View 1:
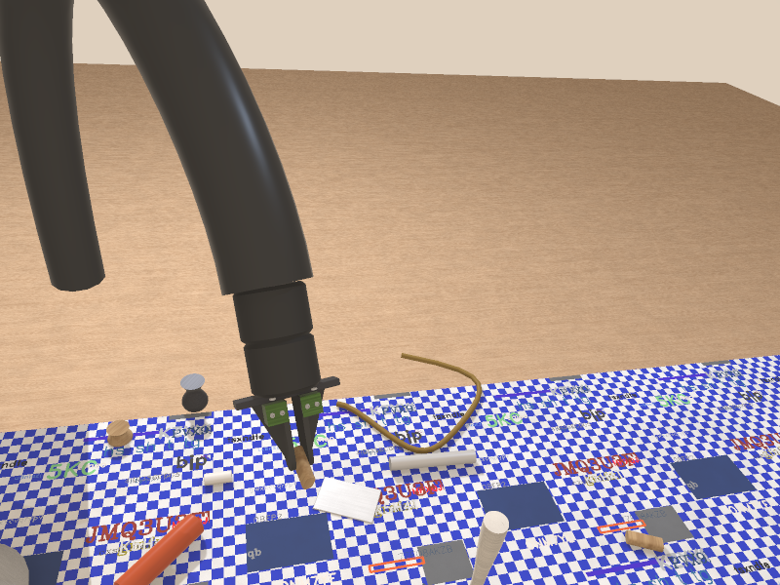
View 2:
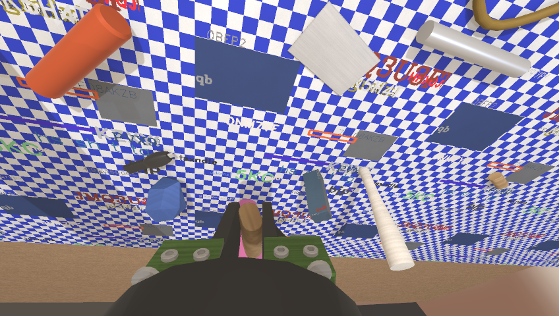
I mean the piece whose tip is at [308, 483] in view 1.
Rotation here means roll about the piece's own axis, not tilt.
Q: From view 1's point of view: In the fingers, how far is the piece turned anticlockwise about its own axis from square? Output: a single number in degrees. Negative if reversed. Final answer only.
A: -20
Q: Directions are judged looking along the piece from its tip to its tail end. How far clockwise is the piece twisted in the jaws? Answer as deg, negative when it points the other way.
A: +20
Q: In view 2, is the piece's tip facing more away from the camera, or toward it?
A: away
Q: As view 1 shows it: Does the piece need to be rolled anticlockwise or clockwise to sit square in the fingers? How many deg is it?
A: 20 degrees anticlockwise
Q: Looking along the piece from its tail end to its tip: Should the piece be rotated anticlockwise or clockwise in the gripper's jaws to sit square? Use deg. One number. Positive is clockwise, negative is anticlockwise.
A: +20
